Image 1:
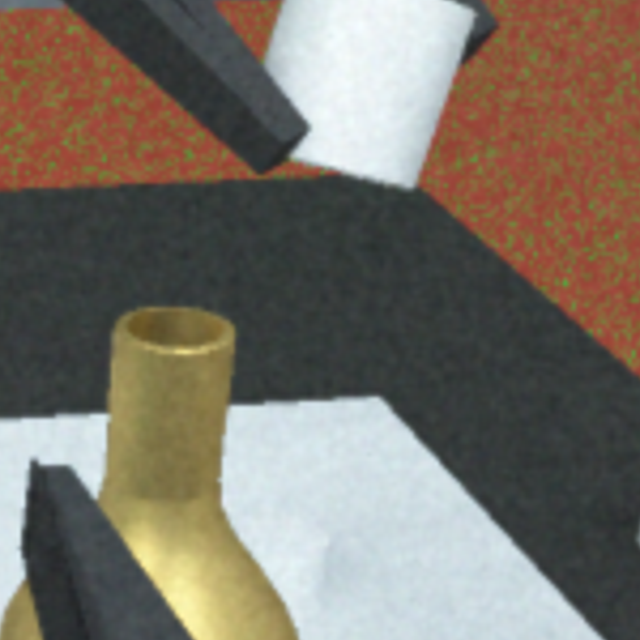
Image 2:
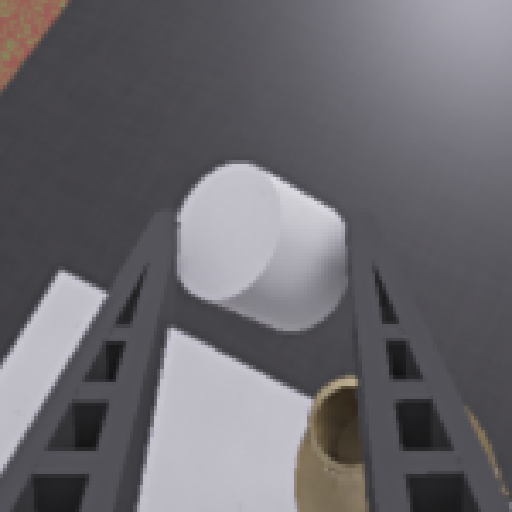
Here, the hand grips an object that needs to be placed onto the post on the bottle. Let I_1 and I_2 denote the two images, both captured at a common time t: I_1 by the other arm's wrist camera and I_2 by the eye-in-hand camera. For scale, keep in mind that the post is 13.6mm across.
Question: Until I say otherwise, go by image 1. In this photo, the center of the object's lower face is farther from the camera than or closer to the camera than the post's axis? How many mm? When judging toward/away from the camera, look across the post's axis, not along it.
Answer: Closer, 9.2 mm

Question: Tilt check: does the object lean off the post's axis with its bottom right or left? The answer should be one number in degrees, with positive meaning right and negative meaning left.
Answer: -12

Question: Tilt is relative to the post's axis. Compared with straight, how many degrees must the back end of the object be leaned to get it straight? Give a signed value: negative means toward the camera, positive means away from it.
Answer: -17°

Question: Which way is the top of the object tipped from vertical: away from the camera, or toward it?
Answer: away

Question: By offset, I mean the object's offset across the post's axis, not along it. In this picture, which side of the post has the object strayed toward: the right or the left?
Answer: It has strayed toward the right.

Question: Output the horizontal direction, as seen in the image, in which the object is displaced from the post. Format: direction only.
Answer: right

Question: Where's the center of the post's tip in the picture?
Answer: (174, 327)

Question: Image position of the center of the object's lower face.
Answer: (323, 167)

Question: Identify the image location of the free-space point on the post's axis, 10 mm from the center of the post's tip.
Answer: (182, 244)

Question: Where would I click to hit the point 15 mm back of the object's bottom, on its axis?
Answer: (373, 21)

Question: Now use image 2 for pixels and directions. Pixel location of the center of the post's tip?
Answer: (350, 424)

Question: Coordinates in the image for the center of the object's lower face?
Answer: (299, 265)

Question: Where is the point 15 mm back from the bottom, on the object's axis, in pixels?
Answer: (238, 235)

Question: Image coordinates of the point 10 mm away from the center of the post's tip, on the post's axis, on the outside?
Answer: (337, 407)

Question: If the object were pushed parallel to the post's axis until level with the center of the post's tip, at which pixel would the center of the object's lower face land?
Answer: (330, 315)

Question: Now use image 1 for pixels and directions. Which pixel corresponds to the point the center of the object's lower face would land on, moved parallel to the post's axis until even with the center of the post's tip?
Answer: (299, 368)

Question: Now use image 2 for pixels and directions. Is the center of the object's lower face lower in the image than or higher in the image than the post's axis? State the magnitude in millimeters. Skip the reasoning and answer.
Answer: Higher, 16.4 mm

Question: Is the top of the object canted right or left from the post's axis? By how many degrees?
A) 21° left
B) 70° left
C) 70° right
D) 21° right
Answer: A

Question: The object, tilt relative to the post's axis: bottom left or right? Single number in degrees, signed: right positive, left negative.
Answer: 21
